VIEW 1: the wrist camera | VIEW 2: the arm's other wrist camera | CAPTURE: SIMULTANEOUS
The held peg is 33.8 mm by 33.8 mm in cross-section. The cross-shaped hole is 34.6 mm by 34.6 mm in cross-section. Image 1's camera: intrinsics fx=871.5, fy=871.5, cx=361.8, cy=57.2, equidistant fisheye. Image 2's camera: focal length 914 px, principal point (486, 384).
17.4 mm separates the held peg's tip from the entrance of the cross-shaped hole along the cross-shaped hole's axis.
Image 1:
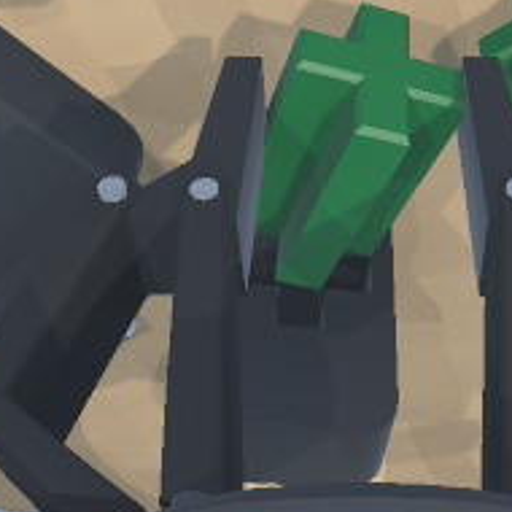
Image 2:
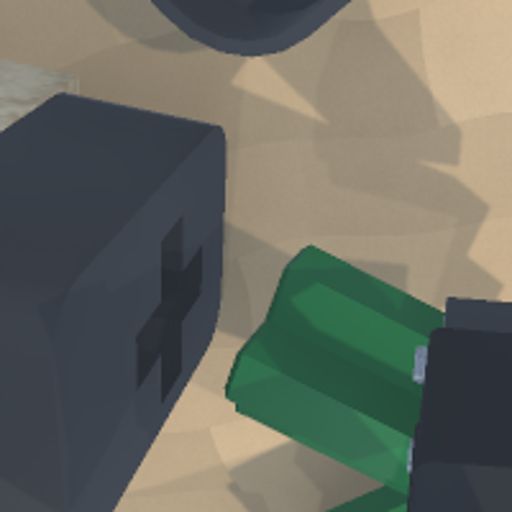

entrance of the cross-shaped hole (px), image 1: (302, 270)
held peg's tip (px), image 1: (301, 225)
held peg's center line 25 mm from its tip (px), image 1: (333, 165)
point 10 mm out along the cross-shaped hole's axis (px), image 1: (304, 244)
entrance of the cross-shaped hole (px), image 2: (172, 312)
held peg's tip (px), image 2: (266, 327)
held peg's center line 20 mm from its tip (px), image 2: (364, 376)
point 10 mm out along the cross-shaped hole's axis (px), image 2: (226, 323)
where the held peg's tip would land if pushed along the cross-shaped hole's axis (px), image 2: (171, 308)
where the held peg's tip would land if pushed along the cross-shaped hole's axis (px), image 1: (298, 270)
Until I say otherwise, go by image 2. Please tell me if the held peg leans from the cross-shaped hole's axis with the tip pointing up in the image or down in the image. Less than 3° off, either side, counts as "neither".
up
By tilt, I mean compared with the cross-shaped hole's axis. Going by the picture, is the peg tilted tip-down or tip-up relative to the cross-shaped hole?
tip-up
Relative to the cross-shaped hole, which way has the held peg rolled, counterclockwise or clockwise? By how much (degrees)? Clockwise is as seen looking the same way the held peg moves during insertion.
1° clockwise
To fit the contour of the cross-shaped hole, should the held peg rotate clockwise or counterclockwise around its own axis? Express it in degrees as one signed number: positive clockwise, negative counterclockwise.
-1
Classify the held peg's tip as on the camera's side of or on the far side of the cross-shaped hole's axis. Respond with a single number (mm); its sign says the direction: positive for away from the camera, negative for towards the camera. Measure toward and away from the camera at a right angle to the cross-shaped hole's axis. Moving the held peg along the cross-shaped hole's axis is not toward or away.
-0.8
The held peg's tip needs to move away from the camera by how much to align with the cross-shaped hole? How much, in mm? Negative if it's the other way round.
0.8
